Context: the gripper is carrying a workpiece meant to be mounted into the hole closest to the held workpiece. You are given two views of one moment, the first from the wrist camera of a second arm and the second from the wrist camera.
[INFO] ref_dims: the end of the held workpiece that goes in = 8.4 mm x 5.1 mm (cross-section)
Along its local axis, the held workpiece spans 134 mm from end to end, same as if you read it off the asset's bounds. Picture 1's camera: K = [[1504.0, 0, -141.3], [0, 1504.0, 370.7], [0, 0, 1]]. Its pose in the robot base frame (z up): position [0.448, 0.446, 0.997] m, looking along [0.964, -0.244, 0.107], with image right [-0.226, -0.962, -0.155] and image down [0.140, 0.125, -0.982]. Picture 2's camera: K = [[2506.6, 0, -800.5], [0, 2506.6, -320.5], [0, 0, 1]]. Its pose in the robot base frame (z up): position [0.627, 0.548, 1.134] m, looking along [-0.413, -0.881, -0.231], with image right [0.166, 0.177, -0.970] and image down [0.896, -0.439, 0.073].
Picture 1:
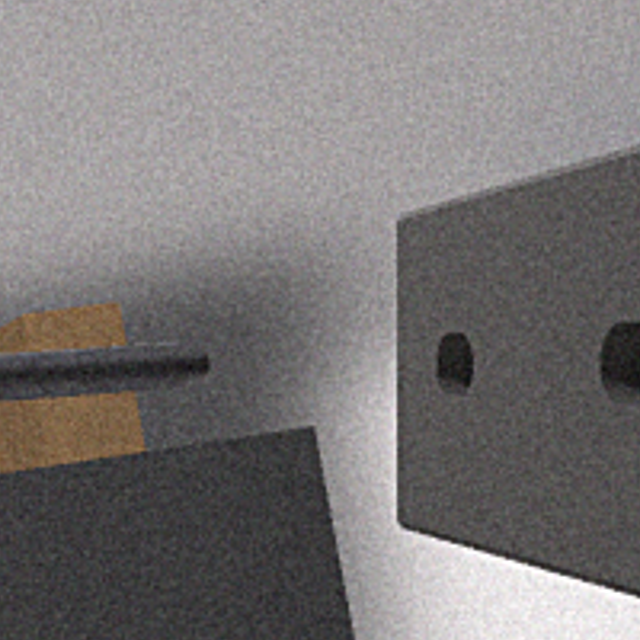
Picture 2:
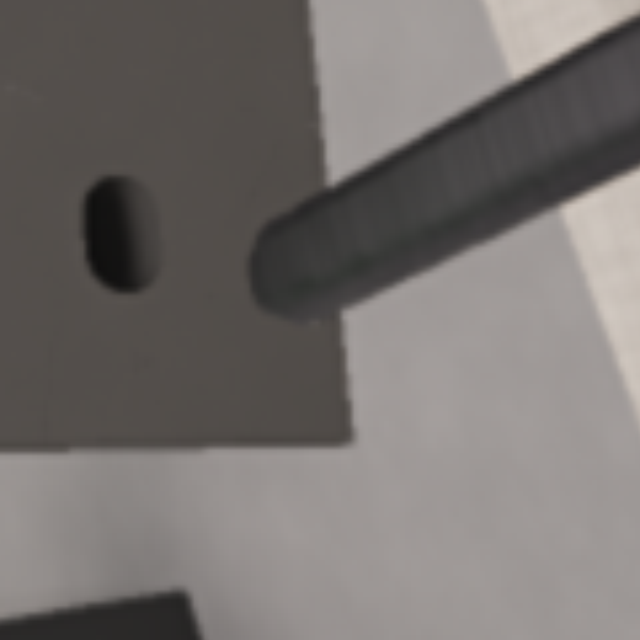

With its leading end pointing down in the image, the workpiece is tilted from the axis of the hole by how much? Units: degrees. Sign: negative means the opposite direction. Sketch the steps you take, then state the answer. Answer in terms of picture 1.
Leading end at (198, 363)
20 mm back along its center line: (33, 375)
If it were straight, that would be at (20, 363)
The difference has a component of 11.9 px down in the image
At about 9.01 px/mm, that's 11.9 / 9.01 = 1.3 mm
Its back end leans asin(1.3 / 20) = 4° that way, so its leading end points up in the image
Answer: -4
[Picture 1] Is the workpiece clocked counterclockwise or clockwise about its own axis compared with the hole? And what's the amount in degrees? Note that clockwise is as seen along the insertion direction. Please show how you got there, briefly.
Across its leading end, its midline runs from (197, 349) to (199, 376)
Matched to the hole, that would run from (197, 349) to (199, 376)
So it's rolled about 0°
Answer: 0°
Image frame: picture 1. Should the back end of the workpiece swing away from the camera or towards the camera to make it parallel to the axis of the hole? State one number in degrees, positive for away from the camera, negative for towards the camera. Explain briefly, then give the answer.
If it were straight, the workpiece would be seen about 78° from end-on
It's seen about 61° from end-on
Its back end leans 78 - 61 = 17° towards the camera, so its leading end points away from the camera
Answer: 17
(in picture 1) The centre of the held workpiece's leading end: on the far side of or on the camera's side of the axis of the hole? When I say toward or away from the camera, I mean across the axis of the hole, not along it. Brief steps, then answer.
Picture 1: leading end at (198, 363), hole at (454, 365)
Picture 2: leading end at (268, 284), hole at (122, 234)
Let g be the gap along the axis, d the offset away from picture 1's camera, and s the offset downward in picture 1
s ≈ -0.2 mm
In picture 1 it looks 26.8 mm out along the axis: 0.93 g + 0.36 d = 26.8
In picture 2 it looks 3.6 mm across the axis (down is positive): 1.0 d - 0.04 s = 3.6
Solving: g = 27.4 mm, d = 3.6 mm
Answer: far side
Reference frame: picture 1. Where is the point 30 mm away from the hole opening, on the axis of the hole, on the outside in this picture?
(182, 365)
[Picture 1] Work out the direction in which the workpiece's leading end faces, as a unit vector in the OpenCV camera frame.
[0.96, -0.07, 0.28]
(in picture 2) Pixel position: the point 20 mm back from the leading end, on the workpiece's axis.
(405, 212)
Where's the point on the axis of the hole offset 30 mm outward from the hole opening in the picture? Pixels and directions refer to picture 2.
(282, 238)
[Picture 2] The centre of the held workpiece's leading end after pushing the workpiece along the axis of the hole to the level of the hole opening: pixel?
(123, 274)
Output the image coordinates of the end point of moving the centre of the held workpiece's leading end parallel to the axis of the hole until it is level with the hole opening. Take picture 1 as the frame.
(442, 363)
